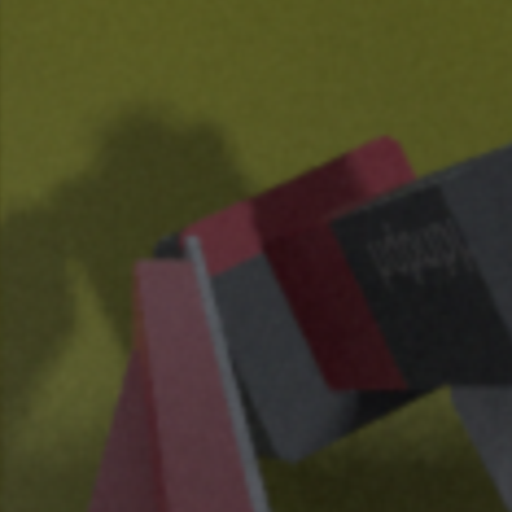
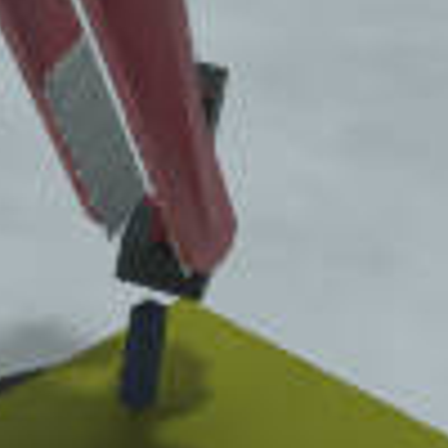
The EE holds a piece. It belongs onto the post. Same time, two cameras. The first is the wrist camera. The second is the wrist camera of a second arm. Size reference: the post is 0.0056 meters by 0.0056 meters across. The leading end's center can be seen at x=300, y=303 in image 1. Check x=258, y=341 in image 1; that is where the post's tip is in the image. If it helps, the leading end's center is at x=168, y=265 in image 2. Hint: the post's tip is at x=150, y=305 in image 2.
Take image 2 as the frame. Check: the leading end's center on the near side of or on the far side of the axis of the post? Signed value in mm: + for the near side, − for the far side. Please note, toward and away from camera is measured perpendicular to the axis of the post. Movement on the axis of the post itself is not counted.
0

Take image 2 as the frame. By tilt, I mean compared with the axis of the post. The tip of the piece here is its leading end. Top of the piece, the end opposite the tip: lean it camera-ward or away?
Away

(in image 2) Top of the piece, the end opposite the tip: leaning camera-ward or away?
Camera-ward

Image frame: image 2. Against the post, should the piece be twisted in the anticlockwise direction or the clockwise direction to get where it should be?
clockwise

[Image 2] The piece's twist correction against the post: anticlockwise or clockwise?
The twist correction is clockwise.

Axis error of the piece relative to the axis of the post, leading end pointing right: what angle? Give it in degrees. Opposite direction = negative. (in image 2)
-1

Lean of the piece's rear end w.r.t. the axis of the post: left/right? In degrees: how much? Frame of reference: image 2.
Right, 1°

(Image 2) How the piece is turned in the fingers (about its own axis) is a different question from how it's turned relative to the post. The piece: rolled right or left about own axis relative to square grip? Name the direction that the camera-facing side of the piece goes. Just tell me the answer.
Right
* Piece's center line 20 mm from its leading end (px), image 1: x=403, y=283
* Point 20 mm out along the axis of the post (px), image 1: x=310, y=295
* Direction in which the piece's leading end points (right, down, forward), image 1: [-0.15, 0.12, 0.98]
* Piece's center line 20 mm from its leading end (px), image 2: x=185, y=173
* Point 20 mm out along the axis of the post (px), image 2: x=165, y=206
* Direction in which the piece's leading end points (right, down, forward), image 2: [-0.15, 0.79, 0.59]
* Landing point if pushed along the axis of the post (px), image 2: x=161, y=306
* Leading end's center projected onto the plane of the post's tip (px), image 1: x=279, y=322

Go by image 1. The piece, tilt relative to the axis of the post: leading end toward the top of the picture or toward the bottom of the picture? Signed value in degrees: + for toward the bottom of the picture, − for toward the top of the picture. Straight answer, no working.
-6

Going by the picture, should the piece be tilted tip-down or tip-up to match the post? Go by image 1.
tip-down
